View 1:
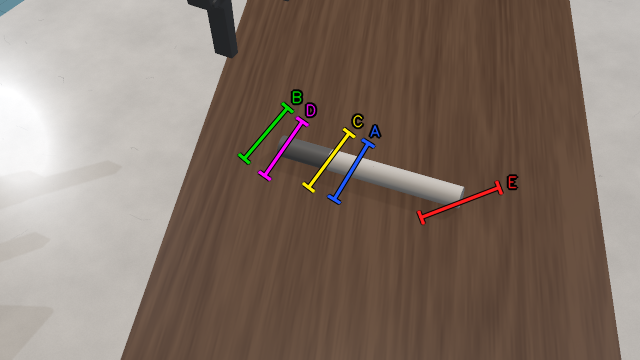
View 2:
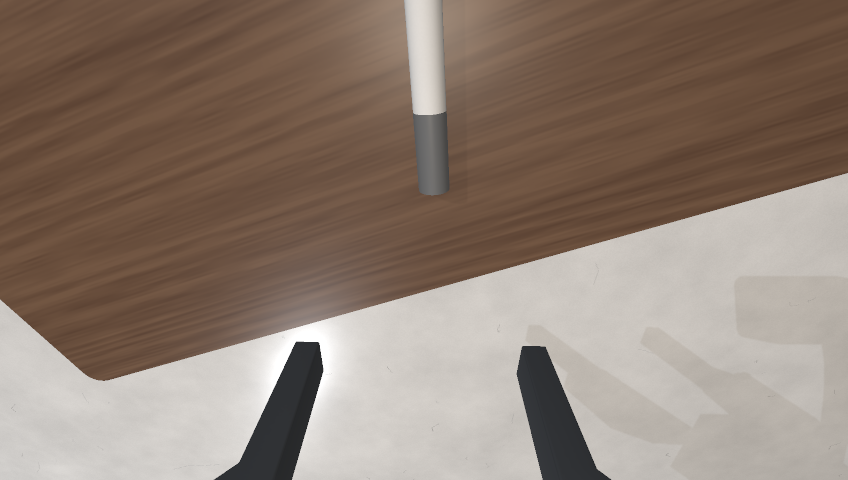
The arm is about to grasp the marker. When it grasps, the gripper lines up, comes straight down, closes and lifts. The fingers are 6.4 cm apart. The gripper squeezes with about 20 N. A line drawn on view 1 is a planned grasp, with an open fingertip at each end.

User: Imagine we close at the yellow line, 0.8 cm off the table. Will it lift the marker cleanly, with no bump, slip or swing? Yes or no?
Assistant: Yes
